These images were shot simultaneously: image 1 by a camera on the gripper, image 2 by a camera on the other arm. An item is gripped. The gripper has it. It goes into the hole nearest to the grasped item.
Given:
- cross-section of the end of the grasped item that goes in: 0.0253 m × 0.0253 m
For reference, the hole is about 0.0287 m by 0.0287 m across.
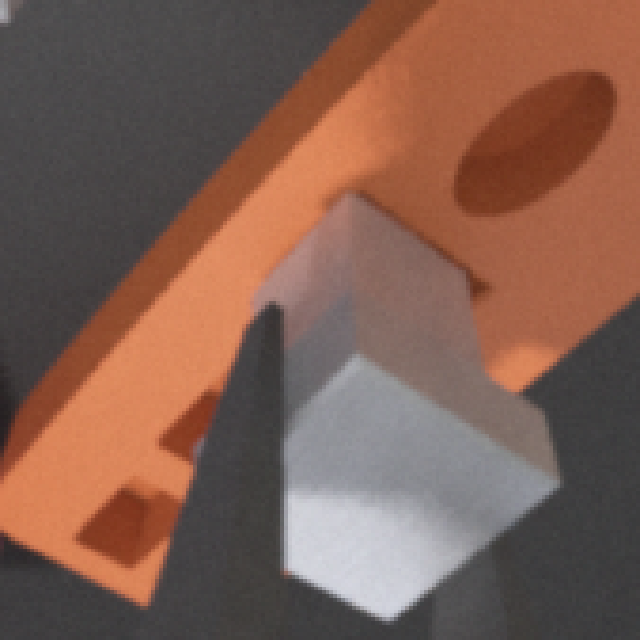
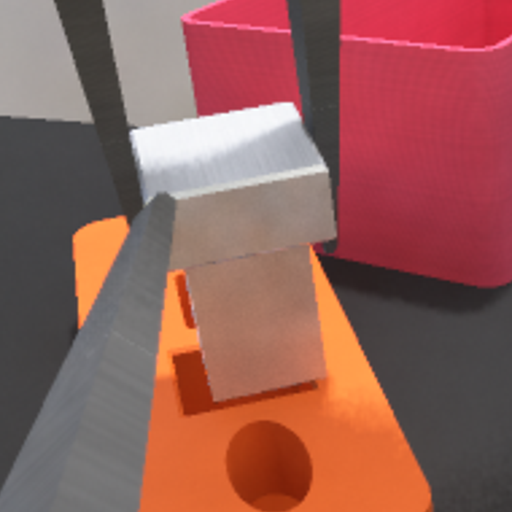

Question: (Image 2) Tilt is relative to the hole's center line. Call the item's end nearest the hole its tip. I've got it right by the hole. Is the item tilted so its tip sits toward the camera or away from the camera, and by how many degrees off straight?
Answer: Tip away from the camera, 4°
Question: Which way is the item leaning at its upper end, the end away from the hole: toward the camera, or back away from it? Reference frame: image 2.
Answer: Toward the camera
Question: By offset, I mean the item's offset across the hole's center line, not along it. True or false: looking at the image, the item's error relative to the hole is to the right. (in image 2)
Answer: True
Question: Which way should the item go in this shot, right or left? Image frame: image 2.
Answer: It should go left.
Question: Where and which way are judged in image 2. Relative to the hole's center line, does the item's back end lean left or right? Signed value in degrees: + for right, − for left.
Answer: -1
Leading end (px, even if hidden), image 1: (358, 280)
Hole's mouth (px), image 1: (371, 296)
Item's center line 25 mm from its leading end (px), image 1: (365, 374)
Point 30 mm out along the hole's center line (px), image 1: (370, 416)
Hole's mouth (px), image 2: (239, 368)
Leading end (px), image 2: (261, 361)
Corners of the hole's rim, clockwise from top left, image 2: (170, 351), (290, 328), (313, 387), (183, 414)
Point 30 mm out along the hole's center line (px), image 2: (219, 250)
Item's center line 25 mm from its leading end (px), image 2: (244, 266)
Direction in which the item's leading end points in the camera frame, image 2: [0.07, 0.82, 0.57]
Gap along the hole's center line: 2.2 mm
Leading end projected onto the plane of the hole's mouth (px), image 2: (263, 369)
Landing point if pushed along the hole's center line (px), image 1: (358, 272)
